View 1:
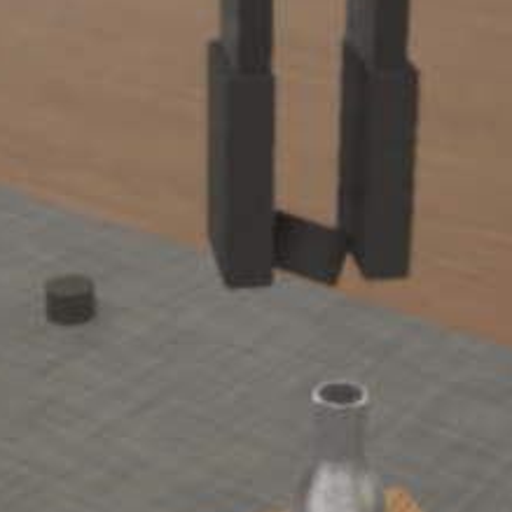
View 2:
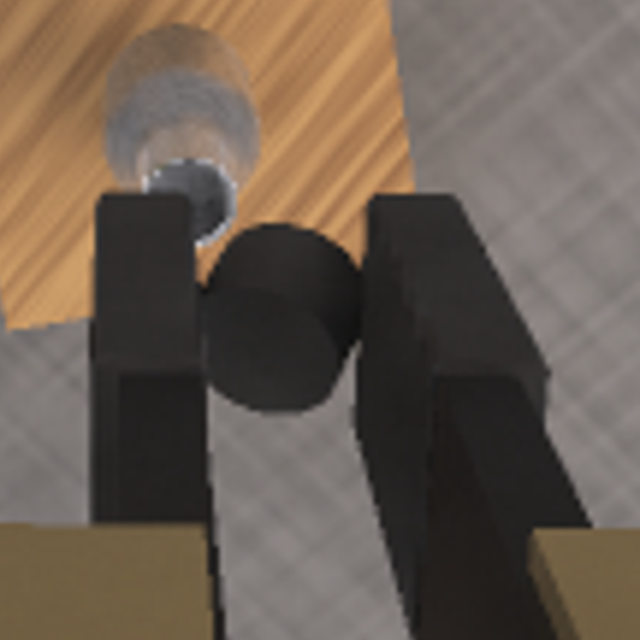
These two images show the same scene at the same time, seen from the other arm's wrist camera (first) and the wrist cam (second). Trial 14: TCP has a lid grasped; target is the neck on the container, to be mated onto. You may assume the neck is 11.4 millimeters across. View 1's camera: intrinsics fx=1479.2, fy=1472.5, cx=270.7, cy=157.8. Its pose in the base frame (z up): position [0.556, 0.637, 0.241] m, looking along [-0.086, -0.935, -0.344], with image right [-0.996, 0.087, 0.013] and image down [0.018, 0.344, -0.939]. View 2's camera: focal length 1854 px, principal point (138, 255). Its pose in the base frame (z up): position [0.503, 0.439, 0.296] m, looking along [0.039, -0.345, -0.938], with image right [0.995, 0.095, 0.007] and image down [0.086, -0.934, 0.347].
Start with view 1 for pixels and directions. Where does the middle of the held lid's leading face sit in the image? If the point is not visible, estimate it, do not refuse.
(297, 274)
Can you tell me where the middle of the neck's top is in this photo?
(340, 393)
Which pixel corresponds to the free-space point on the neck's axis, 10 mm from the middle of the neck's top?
(342, 349)
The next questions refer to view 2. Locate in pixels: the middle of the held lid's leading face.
(293, 285)
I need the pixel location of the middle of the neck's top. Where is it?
(188, 204)
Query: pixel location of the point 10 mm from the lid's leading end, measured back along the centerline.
(263, 345)
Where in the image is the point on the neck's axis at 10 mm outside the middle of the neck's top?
(191, 232)
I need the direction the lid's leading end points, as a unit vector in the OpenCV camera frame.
[0.36, -0.59, 0.72]
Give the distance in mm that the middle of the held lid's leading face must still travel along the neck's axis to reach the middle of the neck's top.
28 mm
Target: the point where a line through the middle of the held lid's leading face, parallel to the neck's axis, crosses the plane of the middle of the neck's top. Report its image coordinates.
(273, 200)
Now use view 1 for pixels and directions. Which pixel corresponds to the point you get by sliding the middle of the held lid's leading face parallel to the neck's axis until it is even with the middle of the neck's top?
(294, 398)
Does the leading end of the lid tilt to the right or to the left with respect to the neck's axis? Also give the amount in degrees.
Left, 17°
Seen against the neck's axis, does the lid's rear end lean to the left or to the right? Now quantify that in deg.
Right, 17°
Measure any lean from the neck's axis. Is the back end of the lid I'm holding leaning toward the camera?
No.
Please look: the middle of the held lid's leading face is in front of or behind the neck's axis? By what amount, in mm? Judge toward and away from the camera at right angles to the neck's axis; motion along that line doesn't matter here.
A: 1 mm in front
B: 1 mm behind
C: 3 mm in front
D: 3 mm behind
C
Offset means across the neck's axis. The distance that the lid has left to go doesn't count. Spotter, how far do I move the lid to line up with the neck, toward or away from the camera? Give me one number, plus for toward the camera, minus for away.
-3 mm
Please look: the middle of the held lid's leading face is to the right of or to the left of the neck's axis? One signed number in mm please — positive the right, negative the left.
-9
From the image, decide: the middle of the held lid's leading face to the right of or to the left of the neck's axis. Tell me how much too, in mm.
Left, 9 mm
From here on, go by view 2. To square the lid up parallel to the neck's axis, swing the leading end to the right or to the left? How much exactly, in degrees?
Left, 24°
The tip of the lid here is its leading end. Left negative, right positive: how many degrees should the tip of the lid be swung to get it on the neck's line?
-24°
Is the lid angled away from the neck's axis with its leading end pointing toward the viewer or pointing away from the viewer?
Toward
